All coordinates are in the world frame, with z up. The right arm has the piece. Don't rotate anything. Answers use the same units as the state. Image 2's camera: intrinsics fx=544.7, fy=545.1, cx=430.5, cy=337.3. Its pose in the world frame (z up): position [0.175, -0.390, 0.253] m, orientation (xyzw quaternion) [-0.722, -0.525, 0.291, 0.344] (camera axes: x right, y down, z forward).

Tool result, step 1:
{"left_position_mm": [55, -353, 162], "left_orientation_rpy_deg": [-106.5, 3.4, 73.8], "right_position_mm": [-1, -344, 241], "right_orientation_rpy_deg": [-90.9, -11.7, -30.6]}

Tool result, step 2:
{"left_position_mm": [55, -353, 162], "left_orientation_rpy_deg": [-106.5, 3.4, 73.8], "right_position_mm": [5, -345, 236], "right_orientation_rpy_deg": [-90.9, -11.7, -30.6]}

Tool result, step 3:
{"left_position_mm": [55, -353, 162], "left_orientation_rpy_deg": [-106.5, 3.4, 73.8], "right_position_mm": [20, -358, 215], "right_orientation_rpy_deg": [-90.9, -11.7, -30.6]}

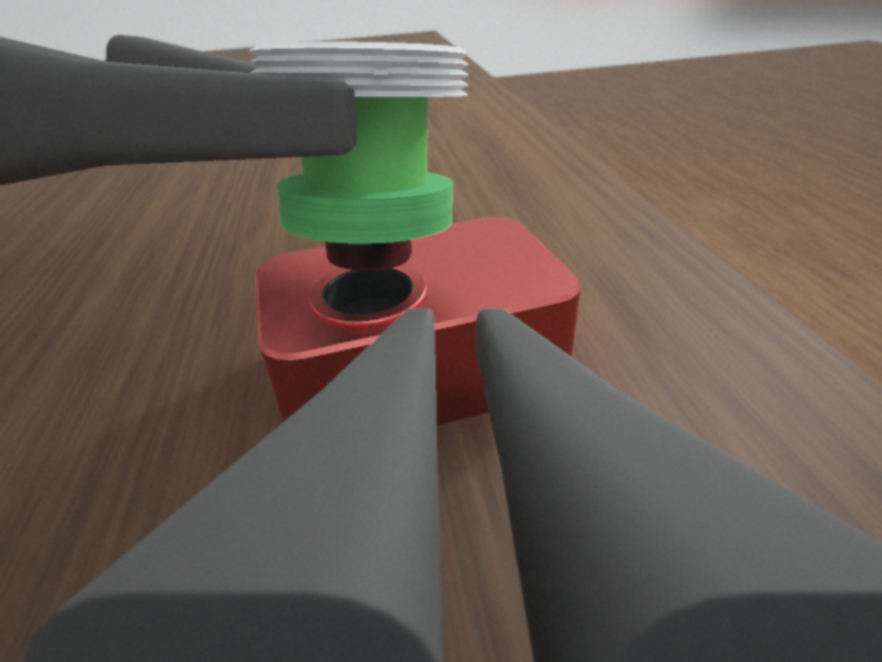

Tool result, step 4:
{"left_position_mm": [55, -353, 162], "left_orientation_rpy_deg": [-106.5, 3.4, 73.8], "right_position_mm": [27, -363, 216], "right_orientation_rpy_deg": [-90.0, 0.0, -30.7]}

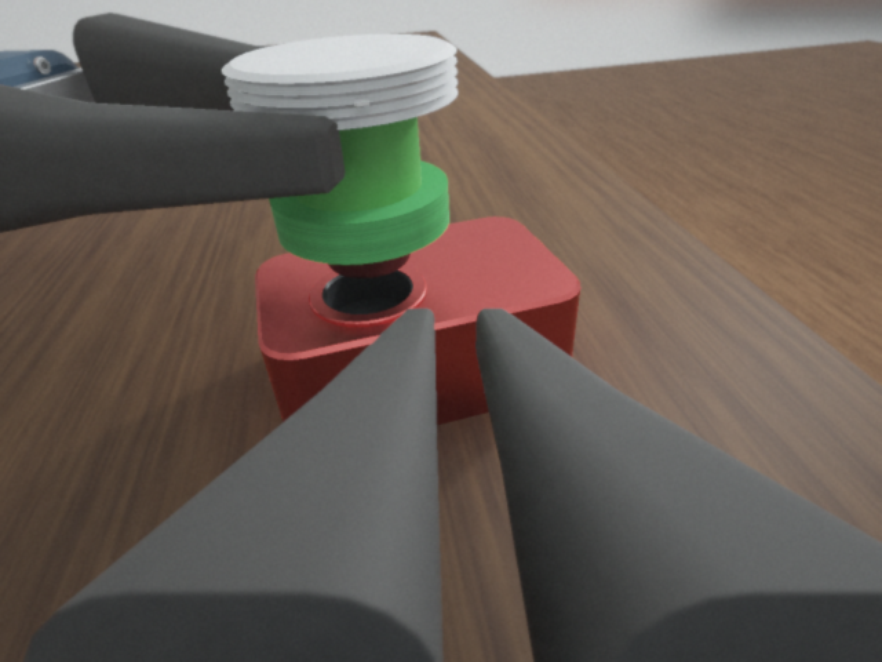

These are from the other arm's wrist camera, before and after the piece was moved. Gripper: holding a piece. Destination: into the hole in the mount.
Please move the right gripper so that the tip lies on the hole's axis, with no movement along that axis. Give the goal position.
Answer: [30, -365, 216]
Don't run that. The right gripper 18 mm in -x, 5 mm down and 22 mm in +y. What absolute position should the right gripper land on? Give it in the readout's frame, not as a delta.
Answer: [9, -341, 211]
